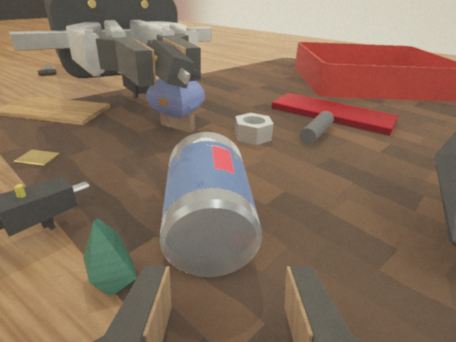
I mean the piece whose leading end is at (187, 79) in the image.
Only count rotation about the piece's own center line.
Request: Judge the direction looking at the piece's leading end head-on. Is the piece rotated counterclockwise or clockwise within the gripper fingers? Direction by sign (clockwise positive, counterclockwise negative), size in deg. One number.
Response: 19
